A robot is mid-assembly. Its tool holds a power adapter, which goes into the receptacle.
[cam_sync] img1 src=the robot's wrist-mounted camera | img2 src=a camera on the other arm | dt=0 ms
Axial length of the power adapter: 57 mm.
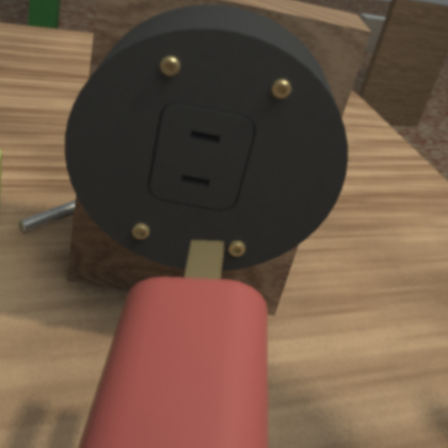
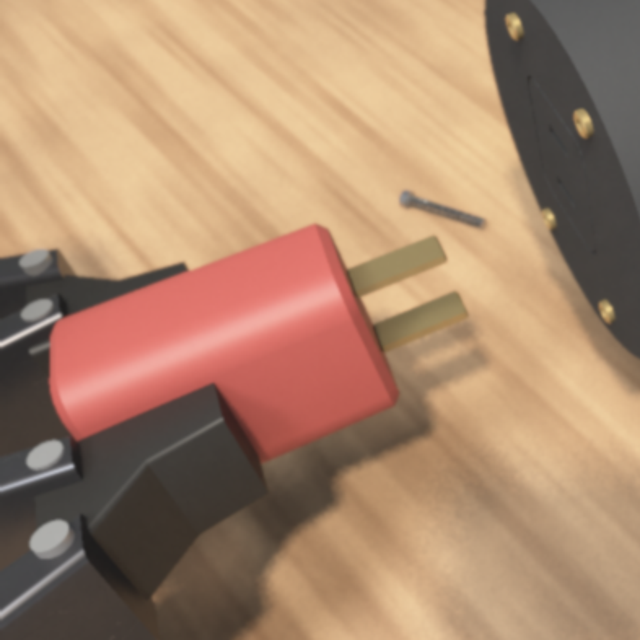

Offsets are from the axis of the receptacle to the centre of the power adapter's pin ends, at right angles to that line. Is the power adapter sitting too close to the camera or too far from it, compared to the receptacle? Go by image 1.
Too far
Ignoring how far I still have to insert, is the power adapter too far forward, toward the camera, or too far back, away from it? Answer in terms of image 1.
It's too far back.
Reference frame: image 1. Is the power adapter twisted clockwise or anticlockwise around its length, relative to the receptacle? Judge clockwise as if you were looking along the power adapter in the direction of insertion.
Anticlockwise
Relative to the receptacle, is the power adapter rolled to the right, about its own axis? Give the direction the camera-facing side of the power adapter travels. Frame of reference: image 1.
No
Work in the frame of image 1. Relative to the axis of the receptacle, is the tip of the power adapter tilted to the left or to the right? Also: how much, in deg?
Right, 2°
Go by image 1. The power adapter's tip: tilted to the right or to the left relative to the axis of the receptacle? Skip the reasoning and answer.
Right
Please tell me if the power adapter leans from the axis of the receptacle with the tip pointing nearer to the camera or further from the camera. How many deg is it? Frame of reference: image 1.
Nearer, 1°
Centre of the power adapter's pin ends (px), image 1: (208, 266)
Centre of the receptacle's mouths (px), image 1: (200, 159)
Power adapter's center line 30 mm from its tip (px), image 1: (185, 429)
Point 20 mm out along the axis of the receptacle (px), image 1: (191, 214)
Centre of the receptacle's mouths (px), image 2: (562, 167)
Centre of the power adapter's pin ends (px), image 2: (453, 276)
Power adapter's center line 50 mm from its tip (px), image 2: (146, 400)
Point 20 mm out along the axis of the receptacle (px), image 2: (451, 211)
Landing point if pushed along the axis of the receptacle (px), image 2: (580, 222)
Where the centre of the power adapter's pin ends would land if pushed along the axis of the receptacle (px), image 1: (215, 193)
